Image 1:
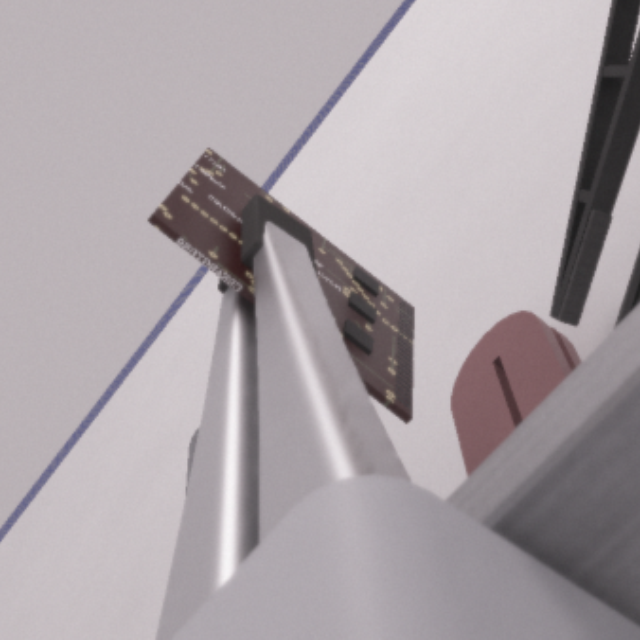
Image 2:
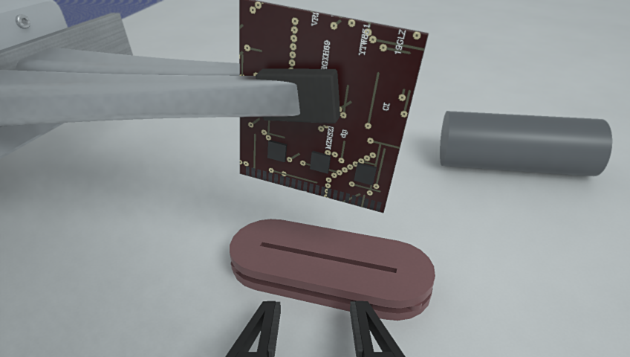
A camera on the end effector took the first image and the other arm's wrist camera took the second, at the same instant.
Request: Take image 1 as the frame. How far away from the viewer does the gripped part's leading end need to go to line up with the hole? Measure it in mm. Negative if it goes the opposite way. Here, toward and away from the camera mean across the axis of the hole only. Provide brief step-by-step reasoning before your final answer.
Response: Image 1: leading end at (411, 359), hole at (517, 419)
Image 2: leading end at (309, 191), hole at (326, 256)
Let g be the gap along the axis, d the offset away from image 1's camera, and s the offset downward in image 1
s ≈ 2.4 mm
In image 1 it looks 21.3 mm out along the axis: 0.89 g + 0.45 d = 21.3
In image 2 it looks -5.2 mm across the axis (right is positive): 1.0 d - 0.07 s = -5.2
Solving: g = 26.5 mm, d = -5.0 mm
Answer: 5.0
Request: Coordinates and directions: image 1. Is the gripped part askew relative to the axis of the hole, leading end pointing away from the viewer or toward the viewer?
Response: toward
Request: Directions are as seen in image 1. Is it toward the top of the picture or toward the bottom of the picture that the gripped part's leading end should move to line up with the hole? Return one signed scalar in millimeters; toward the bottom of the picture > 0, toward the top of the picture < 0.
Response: -2.4
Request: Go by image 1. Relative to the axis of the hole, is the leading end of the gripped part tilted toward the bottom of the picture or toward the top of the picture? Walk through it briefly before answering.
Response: Leading end at (411, 359)
50 mm back along its center line: (203, 197)
If it were straight, that would be at (199, 207)
The difference has a component of 11.0 px toward the top of the picture
At about 5.32 px/mm, that's 11.0 / 5.32 = 2.1 mm
Its back end leans asin(2.1 / 50) = 2° that way, so its leading end points toward the bottom of the picture
Answer: down
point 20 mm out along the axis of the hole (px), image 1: (437, 362)
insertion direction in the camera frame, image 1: [0.81, 0.58, 0.08]
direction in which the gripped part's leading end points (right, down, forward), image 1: [0.79, 0.61, -0.03]
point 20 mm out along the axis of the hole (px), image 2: (326, 211)
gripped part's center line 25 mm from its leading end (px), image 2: (317, 123)
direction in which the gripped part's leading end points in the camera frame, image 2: [-0.10, 0.81, 0.58]
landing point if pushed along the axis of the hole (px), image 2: (311, 252)
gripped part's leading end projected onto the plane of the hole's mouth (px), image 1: (520, 437)
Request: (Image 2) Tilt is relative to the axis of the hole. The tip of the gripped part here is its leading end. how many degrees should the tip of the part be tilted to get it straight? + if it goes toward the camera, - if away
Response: +2°
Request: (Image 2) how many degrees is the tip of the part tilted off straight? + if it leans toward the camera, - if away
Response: -2°
